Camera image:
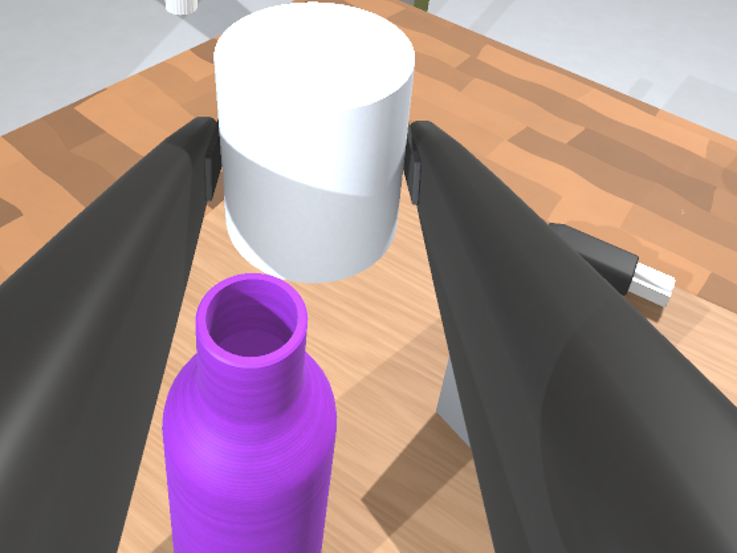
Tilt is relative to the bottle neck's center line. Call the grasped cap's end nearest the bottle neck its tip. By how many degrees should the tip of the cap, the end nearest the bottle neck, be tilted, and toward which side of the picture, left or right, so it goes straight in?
2° to the left

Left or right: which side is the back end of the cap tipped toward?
Left

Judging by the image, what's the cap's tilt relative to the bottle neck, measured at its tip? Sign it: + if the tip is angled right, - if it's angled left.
2°

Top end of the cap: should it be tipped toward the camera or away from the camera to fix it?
away

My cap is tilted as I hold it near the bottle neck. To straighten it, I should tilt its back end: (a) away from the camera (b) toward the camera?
a

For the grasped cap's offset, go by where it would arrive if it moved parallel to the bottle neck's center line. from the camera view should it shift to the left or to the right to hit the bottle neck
to the left

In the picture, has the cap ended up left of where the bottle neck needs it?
No

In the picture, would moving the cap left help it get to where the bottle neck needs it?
Yes

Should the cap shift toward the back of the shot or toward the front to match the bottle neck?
Toward the back

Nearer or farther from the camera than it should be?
nearer
